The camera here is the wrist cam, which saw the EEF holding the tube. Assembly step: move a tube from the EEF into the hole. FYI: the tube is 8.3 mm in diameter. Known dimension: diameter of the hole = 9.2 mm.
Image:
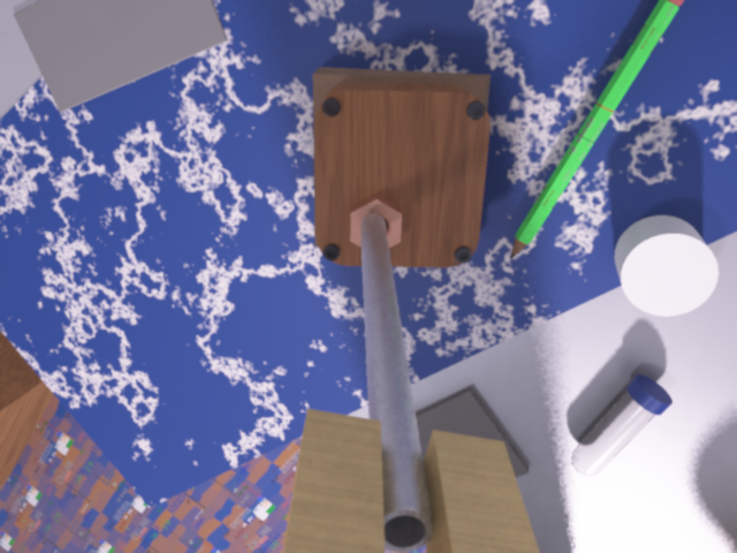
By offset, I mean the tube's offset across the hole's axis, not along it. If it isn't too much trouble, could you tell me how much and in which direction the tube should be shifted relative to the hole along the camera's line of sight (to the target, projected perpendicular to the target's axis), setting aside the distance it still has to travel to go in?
2.6 mm away from the camera
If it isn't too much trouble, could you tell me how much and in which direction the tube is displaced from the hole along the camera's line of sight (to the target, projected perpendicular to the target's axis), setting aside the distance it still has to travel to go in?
2.6 mm toward the camera
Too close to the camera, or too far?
Too close.
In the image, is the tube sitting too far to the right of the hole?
No
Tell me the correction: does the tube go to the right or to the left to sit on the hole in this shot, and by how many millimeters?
To the right, 1.0 millimeters
